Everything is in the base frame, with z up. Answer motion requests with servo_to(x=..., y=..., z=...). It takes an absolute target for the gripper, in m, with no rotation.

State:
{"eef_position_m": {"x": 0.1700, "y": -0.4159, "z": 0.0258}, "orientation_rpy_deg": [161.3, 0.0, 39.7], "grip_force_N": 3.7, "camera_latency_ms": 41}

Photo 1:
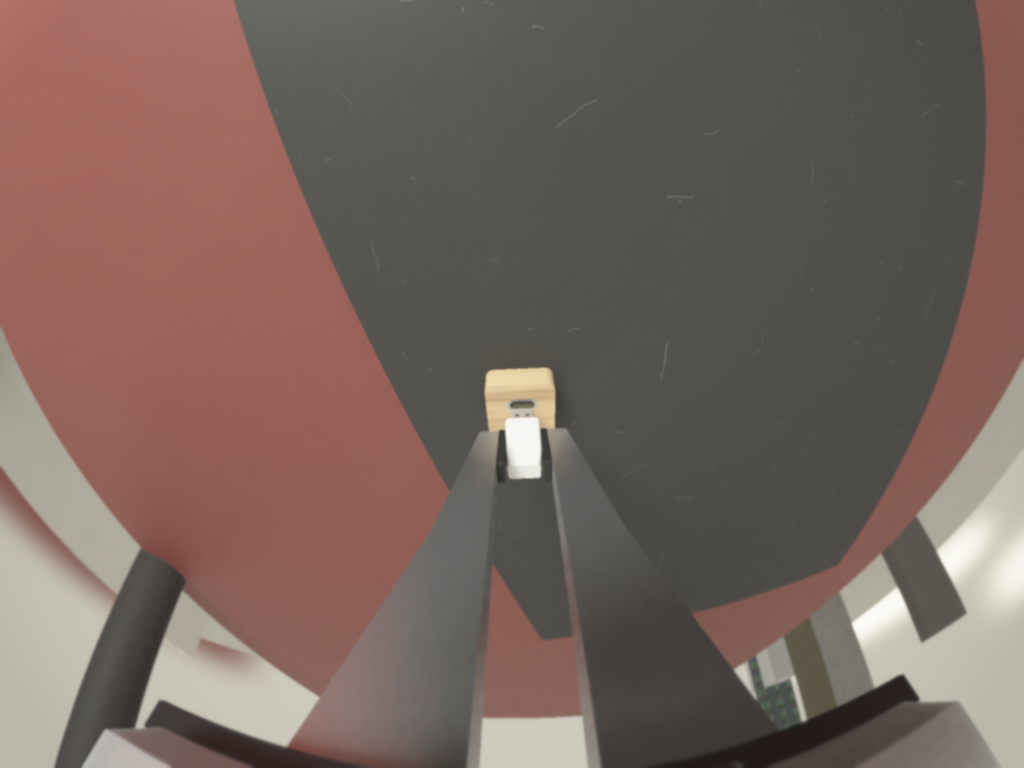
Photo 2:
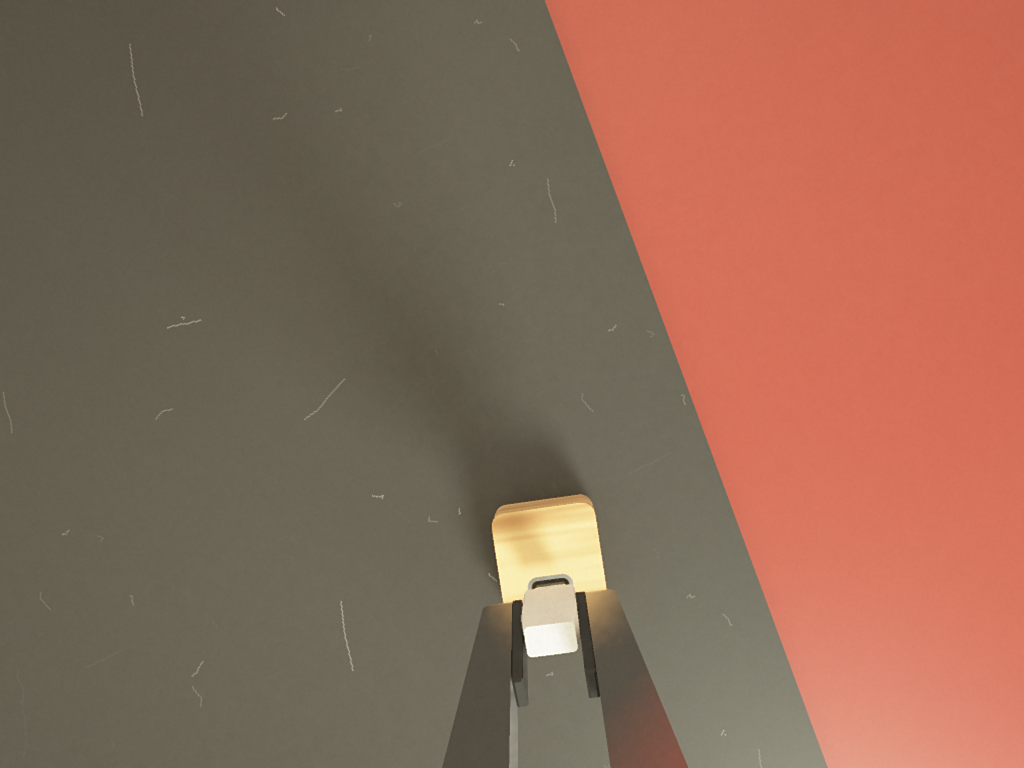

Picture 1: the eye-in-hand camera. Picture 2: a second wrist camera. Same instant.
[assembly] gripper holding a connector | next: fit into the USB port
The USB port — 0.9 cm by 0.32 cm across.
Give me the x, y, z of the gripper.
{"x": 0.1700, "y": -0.4159, "z": 0.0258}

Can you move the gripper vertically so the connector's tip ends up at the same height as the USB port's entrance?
servo_to(x=0.1700, y=-0.4159, z=0.0223)
